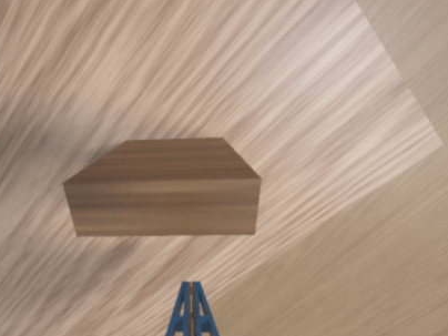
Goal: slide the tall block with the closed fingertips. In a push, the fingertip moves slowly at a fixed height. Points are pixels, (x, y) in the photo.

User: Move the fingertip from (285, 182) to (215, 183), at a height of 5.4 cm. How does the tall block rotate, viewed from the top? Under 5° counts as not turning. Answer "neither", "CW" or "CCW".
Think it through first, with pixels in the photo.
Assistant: In the photo, it goes mostly left.
The center of mass is at (170, 172). Projected to the push's height, it's at (168, 181).
The push's line passes through the center of mass.
Pushing left, through the center of mass, slides it with almost no turn.
Answer: neither
